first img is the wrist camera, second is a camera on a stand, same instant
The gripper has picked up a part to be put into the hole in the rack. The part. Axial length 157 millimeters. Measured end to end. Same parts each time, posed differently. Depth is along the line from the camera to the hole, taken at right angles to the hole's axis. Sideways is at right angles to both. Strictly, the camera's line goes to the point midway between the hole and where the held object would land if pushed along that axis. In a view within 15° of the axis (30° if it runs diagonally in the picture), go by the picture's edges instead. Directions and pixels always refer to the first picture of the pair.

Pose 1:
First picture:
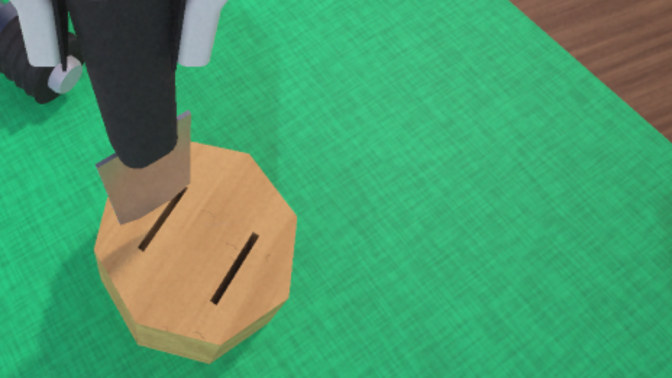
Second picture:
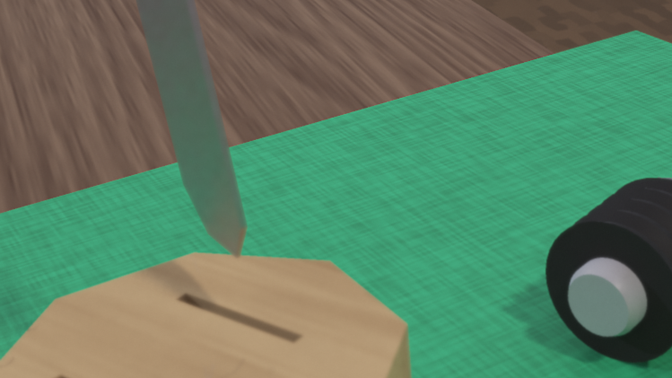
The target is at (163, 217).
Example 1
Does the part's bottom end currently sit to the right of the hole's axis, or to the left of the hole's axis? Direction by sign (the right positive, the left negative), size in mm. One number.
-2.8
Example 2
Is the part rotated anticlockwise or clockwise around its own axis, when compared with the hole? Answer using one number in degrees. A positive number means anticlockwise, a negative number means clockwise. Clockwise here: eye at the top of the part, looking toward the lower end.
-24
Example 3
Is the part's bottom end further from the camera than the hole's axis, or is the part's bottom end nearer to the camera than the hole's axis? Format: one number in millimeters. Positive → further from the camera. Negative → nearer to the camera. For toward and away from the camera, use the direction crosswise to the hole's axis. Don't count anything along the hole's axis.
-1.3
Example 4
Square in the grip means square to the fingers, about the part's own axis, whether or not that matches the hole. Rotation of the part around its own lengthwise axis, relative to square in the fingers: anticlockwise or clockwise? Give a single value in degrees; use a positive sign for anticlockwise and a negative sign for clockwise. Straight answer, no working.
30
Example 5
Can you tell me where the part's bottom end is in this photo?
(155, 207)
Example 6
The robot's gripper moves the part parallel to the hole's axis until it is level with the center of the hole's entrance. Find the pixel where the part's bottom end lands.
(155, 220)
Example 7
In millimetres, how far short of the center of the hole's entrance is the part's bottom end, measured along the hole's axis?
13.3 mm

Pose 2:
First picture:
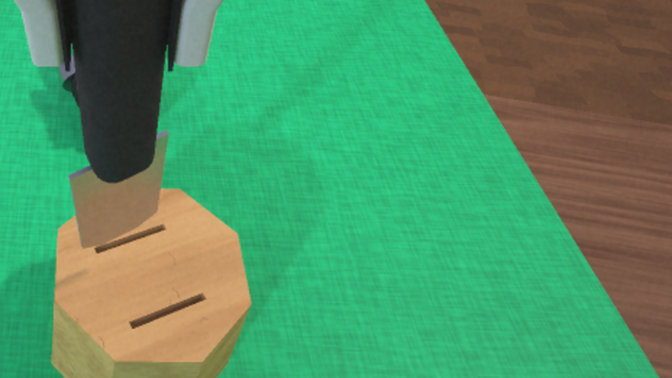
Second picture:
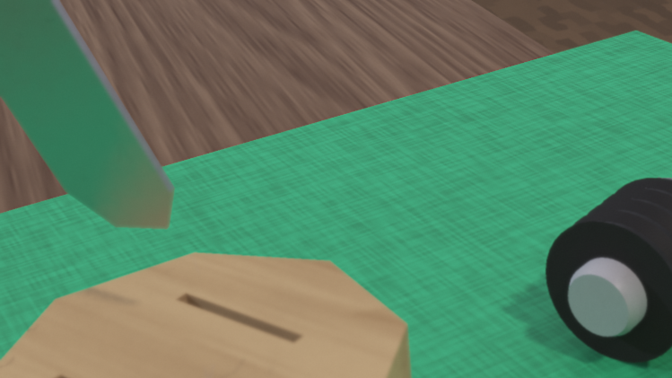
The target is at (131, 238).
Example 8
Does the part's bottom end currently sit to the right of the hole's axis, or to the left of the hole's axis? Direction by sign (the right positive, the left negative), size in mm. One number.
-4.1
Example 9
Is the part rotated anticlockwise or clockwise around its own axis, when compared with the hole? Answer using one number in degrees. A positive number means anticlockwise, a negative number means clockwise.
3
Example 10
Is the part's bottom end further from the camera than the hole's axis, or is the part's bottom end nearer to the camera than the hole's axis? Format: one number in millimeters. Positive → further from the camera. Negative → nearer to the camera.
-13.1
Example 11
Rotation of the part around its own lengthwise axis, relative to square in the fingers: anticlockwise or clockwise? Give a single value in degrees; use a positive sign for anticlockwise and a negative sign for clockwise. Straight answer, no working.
26
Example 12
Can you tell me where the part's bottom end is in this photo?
(119, 235)
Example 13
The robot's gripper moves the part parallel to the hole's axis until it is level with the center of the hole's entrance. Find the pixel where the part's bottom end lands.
(114, 267)
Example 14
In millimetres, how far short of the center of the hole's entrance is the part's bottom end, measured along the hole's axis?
19.9 mm

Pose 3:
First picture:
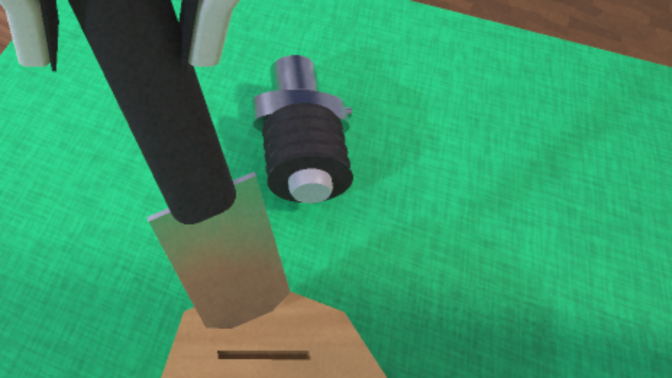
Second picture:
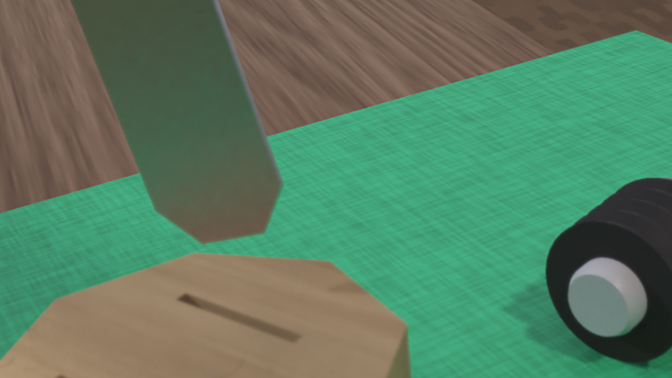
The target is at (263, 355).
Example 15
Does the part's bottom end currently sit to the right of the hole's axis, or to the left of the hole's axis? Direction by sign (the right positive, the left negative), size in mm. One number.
-6.8
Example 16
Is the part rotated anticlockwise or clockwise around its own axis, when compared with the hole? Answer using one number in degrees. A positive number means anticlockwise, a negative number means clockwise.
16
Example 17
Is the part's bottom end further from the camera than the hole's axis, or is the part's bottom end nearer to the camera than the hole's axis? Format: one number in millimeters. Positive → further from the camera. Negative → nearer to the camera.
3.4
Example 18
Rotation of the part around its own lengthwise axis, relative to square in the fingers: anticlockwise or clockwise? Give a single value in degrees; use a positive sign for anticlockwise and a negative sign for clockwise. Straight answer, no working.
16
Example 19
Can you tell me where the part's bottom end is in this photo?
(251, 319)
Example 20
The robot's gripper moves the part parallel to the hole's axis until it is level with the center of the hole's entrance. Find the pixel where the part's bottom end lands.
(246, 334)
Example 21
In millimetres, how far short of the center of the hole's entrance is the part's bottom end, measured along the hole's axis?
12.0 mm

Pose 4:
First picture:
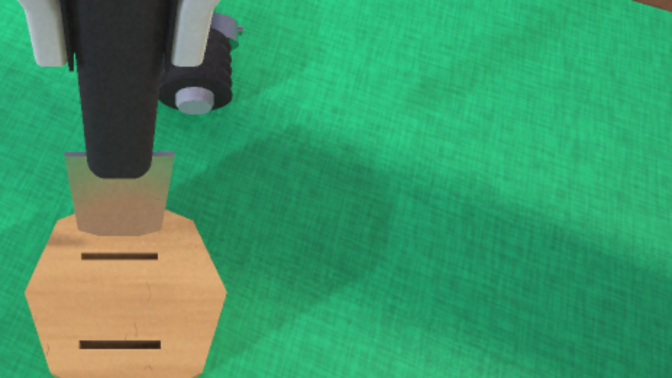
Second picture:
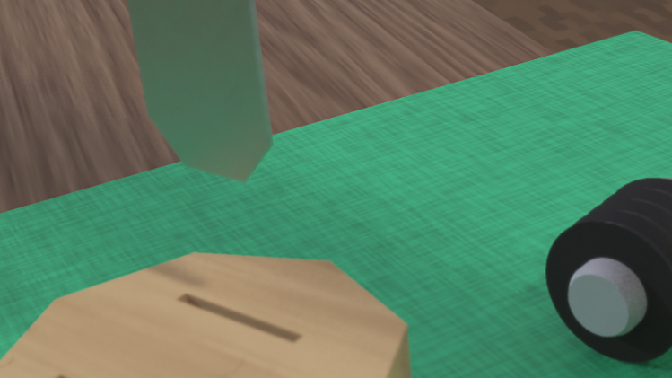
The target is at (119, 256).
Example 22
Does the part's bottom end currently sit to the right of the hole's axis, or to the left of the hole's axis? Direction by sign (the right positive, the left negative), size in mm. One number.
0.0
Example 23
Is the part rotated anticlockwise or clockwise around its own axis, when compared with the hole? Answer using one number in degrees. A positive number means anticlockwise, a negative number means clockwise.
0
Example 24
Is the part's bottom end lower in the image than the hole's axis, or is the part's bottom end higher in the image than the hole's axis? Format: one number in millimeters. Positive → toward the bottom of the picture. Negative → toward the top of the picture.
0.0
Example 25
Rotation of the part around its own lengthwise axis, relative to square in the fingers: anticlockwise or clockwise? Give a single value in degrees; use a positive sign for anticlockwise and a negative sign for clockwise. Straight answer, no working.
0
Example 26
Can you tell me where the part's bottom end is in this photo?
(119, 235)
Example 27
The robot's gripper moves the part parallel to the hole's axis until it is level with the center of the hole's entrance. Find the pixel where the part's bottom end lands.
(119, 256)
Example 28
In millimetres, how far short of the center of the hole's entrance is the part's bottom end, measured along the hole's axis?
28.6 mm

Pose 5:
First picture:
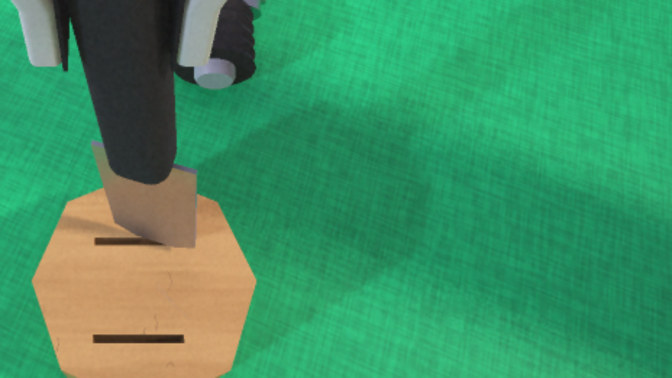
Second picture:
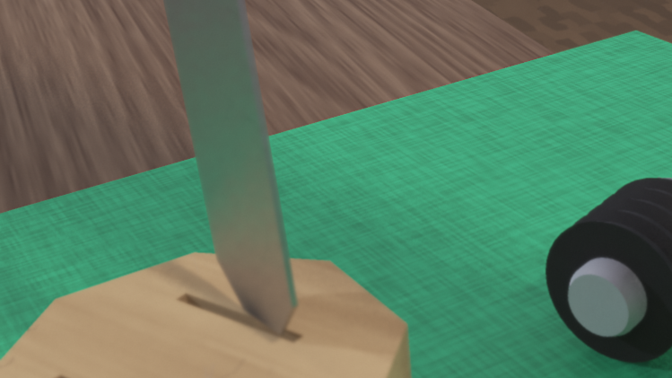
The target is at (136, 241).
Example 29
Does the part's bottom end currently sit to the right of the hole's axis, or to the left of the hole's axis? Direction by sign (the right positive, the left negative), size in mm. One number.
6.2
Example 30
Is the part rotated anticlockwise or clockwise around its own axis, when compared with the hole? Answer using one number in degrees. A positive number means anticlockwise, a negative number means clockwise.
-19
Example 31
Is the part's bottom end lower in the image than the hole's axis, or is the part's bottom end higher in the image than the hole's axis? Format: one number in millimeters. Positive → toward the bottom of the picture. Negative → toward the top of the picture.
0.0
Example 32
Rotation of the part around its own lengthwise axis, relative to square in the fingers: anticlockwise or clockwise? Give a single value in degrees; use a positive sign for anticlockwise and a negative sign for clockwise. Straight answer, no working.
-19
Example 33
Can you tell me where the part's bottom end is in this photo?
(155, 240)
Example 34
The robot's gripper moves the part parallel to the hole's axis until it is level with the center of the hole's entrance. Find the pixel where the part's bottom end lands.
(155, 241)
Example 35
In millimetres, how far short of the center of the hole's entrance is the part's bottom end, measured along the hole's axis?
1.1 mm
